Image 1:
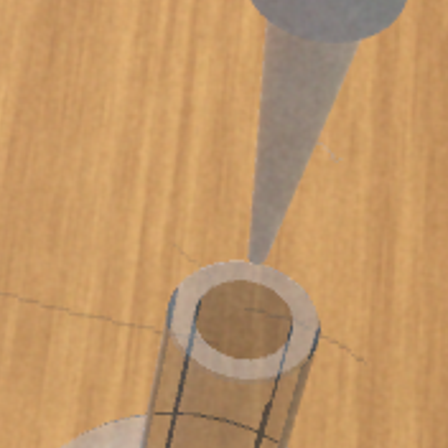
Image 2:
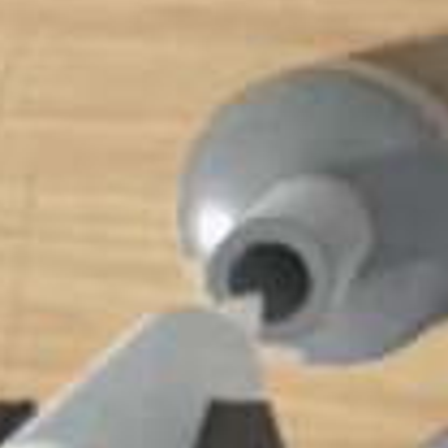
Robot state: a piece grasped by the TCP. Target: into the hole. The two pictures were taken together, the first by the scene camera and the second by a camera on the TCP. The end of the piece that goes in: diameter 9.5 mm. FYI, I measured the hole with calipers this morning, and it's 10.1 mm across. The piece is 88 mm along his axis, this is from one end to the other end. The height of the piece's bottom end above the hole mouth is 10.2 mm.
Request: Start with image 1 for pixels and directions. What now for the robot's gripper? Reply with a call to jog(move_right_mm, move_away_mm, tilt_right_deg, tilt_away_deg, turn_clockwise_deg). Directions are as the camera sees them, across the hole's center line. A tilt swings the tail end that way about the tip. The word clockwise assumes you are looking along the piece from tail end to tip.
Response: jog(0.2, 0.0, 0, 0, 0)
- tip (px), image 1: [257, 256]
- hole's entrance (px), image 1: [243, 319]
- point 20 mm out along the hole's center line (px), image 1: [275, 193]
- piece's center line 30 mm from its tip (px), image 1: [309, 47]
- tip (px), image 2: [254, 300]
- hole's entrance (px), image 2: [269, 282]
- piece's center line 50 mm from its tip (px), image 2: [163, 409]
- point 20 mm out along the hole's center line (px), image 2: [239, 316]
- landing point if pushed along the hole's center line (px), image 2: [269, 284]
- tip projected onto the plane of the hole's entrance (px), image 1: [241, 319]
